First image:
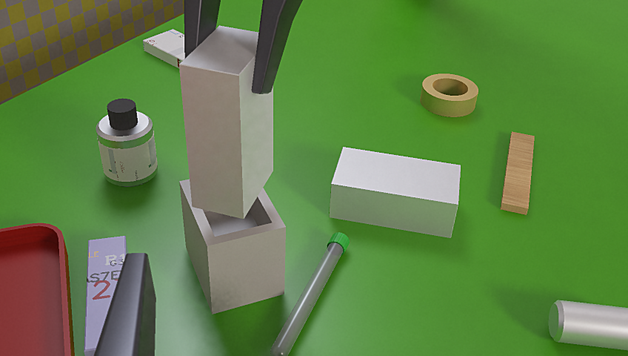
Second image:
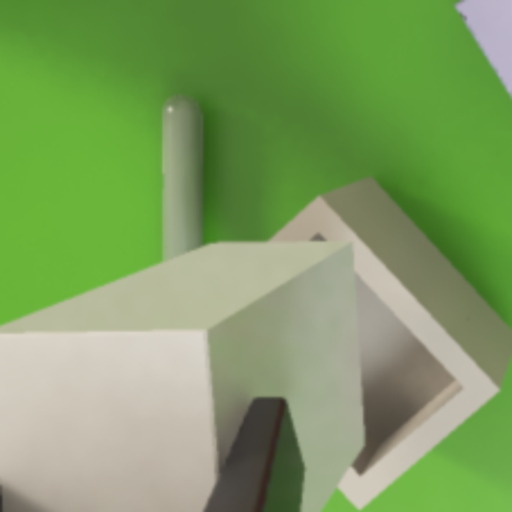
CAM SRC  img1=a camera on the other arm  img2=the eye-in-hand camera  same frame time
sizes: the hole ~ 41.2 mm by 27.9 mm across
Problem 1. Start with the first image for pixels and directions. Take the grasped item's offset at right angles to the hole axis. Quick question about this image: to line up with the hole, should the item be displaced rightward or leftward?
It should be displaced leftward.

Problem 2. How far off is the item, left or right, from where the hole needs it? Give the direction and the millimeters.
2.0 mm right

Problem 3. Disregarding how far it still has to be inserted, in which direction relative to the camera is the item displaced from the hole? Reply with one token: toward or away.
toward

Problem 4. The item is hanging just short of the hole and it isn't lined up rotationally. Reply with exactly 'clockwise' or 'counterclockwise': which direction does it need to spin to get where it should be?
counterclockwise

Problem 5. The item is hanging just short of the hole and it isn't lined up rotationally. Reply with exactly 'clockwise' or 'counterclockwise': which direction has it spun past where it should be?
clockwise
